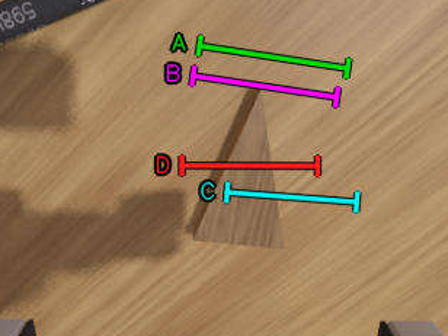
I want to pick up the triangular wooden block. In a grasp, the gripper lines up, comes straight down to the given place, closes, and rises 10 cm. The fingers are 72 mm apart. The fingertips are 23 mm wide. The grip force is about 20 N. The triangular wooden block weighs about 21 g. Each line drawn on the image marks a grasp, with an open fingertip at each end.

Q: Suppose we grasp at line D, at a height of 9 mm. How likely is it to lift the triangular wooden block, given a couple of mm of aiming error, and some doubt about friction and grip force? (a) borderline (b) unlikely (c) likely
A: c
